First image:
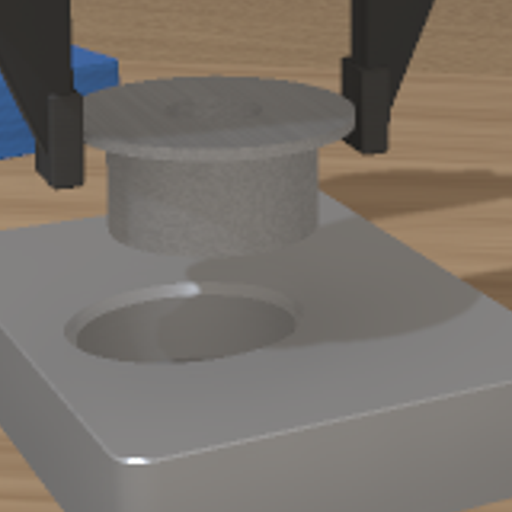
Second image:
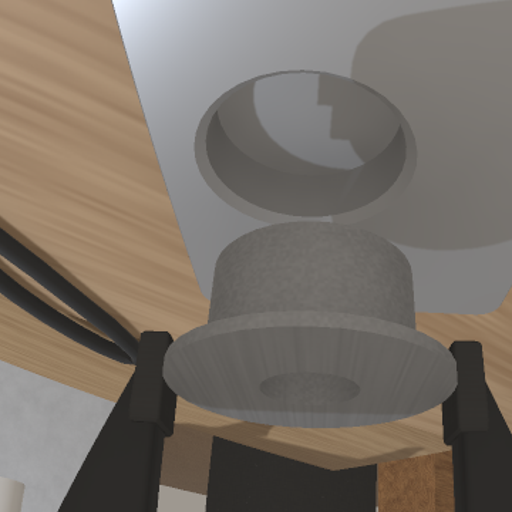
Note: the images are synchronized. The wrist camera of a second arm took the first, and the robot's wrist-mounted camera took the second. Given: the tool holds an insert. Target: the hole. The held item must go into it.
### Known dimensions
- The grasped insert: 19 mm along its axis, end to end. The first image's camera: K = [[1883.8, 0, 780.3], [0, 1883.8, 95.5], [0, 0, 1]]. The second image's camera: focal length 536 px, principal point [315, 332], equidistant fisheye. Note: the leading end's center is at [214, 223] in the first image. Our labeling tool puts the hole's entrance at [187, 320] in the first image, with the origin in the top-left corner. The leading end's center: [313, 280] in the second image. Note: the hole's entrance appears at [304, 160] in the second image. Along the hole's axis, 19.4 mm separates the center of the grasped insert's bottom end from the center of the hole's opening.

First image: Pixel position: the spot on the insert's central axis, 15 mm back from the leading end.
[213, 136]

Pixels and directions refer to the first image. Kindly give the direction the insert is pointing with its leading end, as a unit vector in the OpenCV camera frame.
[-0.07, 0.97, 0.25]

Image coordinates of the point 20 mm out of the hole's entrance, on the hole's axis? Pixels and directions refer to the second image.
[297, 252]

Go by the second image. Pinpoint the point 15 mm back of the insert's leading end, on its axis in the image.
[310, 363]

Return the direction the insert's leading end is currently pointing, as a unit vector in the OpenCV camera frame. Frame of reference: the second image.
[0.02, -0.90, 0.43]

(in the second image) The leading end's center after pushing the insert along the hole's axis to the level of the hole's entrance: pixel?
[317, 194]

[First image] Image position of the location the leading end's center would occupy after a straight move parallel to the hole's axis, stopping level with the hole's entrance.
[219, 334]

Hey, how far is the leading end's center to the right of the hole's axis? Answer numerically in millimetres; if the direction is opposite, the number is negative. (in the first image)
5

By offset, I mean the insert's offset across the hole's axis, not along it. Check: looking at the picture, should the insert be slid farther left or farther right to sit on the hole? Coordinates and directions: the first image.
Farther left

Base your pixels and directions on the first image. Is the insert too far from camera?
No

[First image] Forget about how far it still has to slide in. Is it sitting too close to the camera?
Yes
